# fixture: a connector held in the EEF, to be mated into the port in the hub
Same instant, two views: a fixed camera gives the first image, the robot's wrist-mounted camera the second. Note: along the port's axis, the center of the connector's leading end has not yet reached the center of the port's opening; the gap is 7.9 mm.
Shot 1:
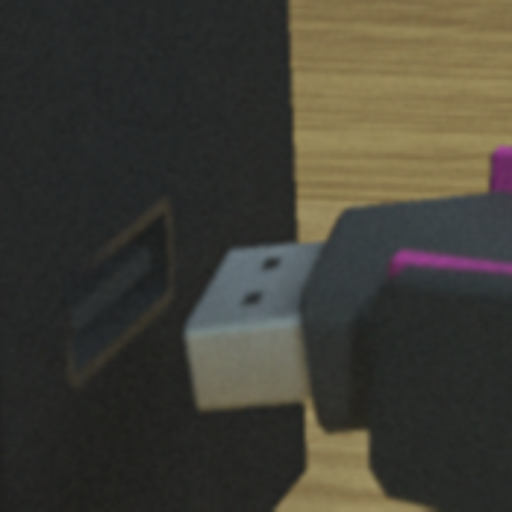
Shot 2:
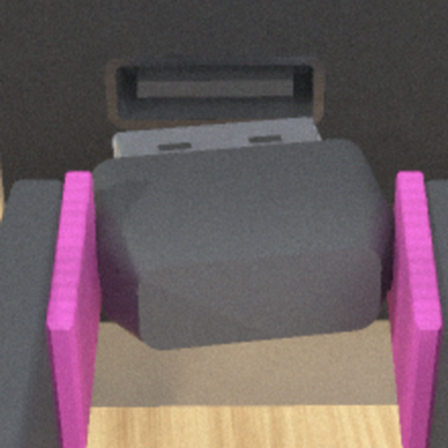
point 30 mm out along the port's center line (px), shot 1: [475, 316]
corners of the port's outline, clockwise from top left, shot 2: [114, 66], [314, 64], [313, 118], [118, 120]
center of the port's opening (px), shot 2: [215, 92]
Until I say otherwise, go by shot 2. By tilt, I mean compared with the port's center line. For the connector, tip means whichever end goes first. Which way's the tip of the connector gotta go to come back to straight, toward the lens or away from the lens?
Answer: Toward
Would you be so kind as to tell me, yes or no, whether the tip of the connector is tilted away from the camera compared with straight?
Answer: Yes
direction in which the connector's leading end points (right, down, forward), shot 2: [-0.16, -0.48, 0.86]
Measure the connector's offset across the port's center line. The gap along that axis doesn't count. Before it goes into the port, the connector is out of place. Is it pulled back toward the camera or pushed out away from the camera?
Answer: Pushed out
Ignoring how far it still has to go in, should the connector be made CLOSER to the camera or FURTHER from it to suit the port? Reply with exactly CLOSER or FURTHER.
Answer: CLOSER
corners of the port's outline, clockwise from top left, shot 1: [68, 289], [165, 209], [169, 290], [73, 376]
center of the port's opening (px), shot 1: [121, 289]
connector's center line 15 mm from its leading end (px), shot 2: [235, 220]
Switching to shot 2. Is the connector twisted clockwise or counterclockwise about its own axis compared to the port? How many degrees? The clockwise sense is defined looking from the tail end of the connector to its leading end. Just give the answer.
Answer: 1° clockwise
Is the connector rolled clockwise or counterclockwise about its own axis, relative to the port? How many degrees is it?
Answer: 1° clockwise
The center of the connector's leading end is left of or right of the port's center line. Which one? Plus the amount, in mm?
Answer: 0.1 mm right
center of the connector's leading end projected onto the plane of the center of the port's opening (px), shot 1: [122, 320]
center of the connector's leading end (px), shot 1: [213, 327]
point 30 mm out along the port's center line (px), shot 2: [210, 259]
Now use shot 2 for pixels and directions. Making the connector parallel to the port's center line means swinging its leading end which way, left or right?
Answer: right
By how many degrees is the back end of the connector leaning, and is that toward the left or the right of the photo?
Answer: 9°, toward the right.
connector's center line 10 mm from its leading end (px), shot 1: [333, 315]
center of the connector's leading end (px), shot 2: [214, 152]
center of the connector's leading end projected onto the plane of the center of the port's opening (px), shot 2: [215, 112]
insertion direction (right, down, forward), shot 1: [-0.94, -0.01, 0.35]
